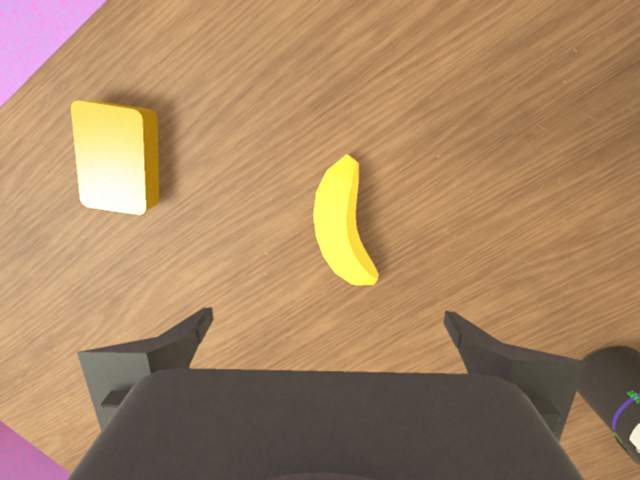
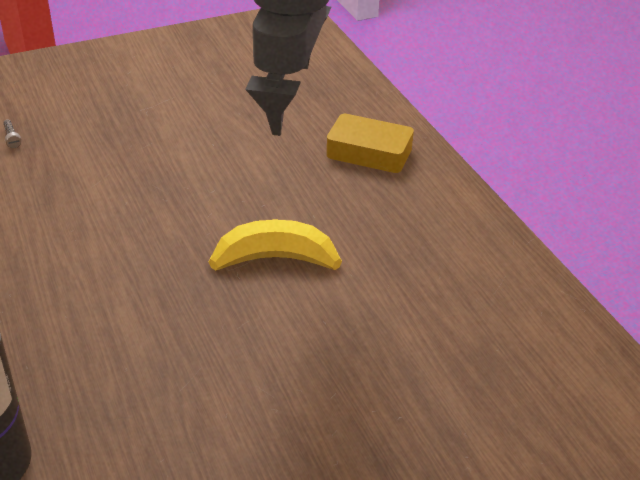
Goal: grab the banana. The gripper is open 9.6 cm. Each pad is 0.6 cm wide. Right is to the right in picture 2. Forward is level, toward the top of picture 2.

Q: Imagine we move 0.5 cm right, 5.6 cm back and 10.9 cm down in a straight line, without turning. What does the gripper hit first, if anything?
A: Nothing
